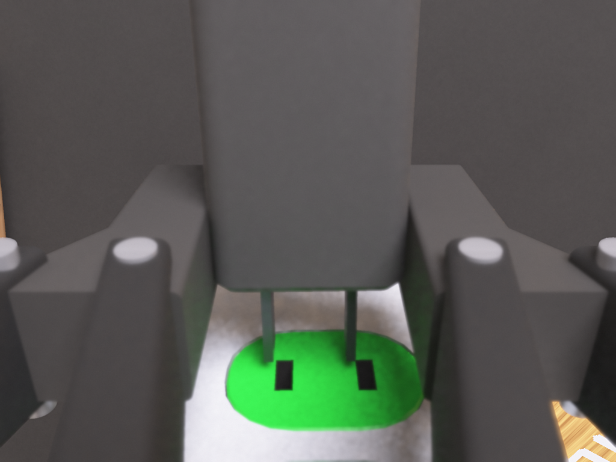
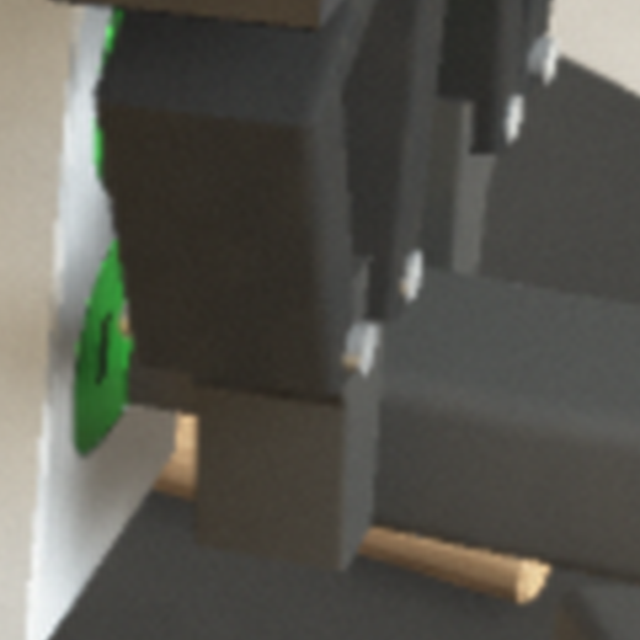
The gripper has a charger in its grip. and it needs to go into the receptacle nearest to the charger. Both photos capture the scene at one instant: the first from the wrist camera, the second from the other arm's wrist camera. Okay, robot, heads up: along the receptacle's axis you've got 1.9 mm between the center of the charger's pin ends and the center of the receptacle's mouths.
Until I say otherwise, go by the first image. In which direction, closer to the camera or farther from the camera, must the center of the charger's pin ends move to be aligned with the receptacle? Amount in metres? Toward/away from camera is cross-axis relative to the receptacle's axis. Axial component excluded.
0.0034 m closer

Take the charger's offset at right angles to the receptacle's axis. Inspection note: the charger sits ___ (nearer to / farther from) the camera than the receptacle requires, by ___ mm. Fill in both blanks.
Farther from, 3.4 mm

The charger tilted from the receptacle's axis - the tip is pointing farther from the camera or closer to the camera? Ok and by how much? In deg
1° farther

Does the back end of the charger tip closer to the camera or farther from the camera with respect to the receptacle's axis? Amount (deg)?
1° closer

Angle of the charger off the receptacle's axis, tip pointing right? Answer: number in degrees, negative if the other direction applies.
1

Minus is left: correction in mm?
2.4 mm

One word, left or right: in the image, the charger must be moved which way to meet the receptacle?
right

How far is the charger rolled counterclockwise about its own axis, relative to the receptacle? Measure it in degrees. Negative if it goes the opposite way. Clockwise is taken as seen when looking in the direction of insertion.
0
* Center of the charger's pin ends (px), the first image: (309,351)
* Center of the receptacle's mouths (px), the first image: (324,374)
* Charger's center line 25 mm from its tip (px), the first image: (307,207)
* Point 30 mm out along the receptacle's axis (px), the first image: (327,195)
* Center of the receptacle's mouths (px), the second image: (125,320)
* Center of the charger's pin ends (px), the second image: (147,344)
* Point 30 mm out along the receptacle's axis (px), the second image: (408,383)
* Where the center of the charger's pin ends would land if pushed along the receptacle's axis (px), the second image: (129,340)
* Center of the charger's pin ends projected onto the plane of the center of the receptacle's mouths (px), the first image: (309,361)
